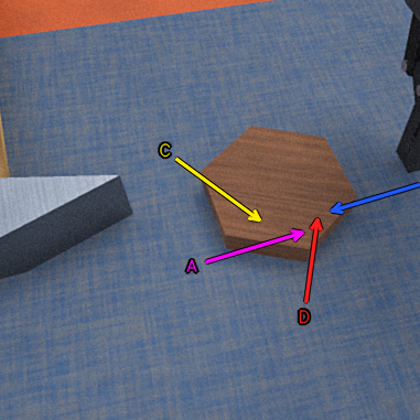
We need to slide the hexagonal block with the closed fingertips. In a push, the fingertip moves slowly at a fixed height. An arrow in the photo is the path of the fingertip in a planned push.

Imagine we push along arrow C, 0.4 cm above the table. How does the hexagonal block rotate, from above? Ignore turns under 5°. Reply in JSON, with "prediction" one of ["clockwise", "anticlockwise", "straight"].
{"prediction": "anticlockwise"}

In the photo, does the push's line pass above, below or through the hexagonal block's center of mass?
Below it

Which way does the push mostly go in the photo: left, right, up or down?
right

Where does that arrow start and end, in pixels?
From (176, 159) to (259, 219)
